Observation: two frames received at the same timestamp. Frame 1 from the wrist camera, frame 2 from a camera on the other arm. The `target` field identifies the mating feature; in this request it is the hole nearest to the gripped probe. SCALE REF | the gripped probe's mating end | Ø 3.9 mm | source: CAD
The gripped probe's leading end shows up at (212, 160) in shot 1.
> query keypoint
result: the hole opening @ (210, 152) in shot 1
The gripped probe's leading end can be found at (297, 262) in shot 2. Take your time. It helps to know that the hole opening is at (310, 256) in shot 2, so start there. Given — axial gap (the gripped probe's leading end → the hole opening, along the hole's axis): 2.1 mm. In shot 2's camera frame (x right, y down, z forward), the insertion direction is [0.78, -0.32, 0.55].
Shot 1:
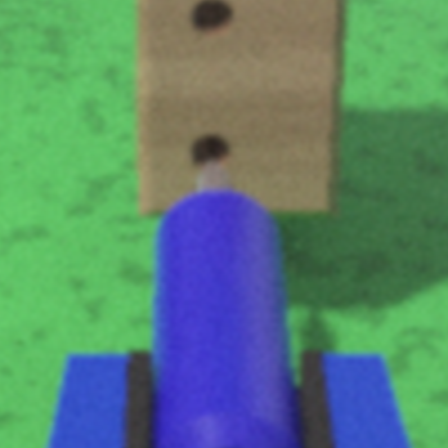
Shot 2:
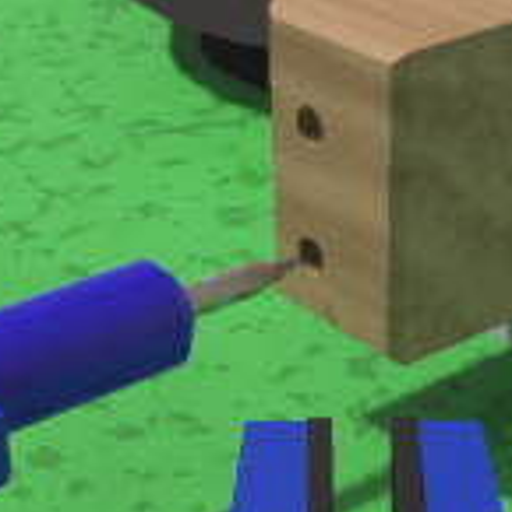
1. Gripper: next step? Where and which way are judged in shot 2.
It's lined up and straight, so slide it straight in.
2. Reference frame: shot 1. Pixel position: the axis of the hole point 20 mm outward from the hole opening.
(214, 237)
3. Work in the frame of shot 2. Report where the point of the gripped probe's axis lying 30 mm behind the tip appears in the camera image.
(76, 344)
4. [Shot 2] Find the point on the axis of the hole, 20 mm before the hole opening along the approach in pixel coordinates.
(169, 309)
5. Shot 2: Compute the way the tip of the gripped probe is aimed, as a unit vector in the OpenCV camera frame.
[0.77, -0.32, 0.55]
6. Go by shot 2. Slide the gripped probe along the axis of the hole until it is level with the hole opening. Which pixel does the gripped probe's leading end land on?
(311, 256)
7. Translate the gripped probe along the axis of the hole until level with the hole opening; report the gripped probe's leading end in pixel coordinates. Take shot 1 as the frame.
(212, 152)
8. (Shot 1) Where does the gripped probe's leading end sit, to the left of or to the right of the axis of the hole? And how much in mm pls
Right, 0.2 mm
